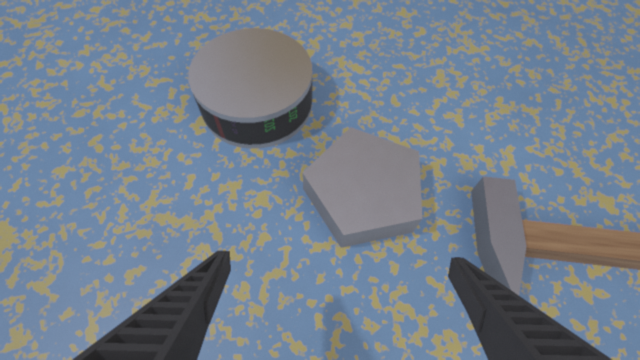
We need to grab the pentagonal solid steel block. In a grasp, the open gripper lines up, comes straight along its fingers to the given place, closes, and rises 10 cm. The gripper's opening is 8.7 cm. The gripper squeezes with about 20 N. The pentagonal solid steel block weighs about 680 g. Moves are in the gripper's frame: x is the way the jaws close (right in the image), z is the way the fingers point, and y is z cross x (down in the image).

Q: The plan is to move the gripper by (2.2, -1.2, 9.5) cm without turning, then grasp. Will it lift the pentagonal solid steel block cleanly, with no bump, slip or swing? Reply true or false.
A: false

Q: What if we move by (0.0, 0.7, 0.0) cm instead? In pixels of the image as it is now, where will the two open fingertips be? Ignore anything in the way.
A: (230, 274) and (445, 281)

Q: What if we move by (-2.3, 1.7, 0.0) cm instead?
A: (176, 294) and (386, 300)

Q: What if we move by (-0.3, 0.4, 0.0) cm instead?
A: (222, 267) and (439, 274)

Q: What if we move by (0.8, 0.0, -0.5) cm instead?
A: (248, 268) and (474, 275)

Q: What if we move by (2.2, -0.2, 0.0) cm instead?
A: (285, 257) and (504, 264)

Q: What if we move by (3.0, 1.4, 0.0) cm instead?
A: (306, 291) and (516, 297)

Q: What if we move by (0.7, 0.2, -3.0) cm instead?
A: (231, 318) and (498, 326)
